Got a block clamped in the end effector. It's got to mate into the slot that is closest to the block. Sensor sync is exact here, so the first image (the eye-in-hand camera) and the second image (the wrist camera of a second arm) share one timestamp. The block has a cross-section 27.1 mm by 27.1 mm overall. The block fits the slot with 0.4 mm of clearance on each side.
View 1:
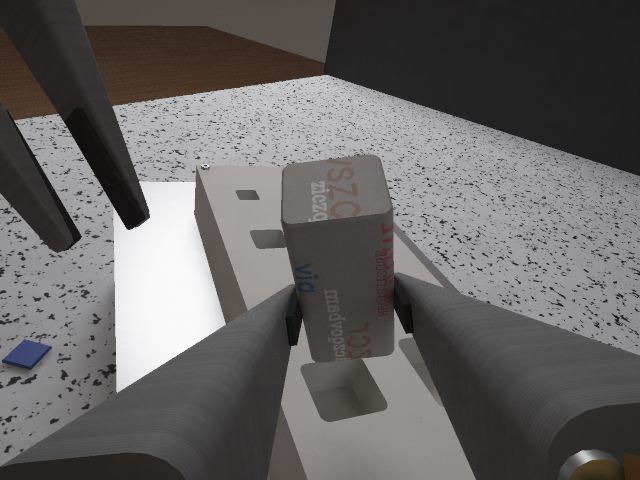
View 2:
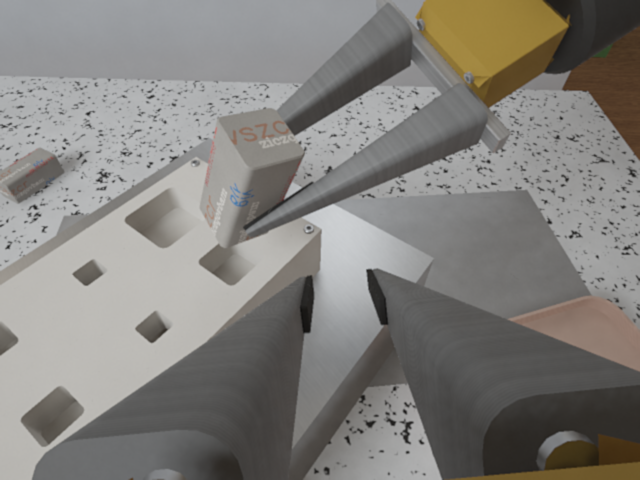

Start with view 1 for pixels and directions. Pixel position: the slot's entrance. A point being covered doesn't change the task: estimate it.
(343, 386)

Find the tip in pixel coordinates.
(349, 326)

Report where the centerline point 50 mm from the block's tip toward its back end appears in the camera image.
(336, 212)

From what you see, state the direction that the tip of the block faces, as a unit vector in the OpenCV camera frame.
[0.11, 0.73, 0.67]

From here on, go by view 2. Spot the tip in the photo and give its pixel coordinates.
(234, 219)

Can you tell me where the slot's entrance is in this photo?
(231, 258)

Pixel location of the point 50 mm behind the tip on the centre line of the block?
(257, 151)

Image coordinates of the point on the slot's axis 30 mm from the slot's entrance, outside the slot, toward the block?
(223, 221)

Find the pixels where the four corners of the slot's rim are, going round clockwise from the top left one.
(195, 262), (231, 232), (267, 255), (232, 288)

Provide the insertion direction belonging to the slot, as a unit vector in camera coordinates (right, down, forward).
[-0.02, 0.66, 0.75]

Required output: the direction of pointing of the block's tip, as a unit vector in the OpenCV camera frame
[-0.33, 0.51, 0.79]

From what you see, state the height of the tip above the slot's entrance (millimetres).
34.1 mm

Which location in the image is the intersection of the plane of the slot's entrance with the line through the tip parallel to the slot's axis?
(242, 261)

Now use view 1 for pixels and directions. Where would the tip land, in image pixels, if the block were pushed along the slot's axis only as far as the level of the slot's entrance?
(330, 393)

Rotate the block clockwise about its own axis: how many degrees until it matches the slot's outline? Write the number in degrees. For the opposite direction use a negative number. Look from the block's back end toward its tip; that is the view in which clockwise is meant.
-18

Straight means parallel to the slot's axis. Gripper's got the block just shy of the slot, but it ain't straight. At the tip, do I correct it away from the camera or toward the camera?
Toward

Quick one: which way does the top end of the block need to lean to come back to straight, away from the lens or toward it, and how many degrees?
Away from the lens, 16°

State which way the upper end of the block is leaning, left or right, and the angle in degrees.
Left, 13 degrees

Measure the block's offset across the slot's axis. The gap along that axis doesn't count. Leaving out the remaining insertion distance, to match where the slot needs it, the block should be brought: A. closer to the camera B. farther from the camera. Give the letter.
B

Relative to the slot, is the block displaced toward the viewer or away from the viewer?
Toward the viewer
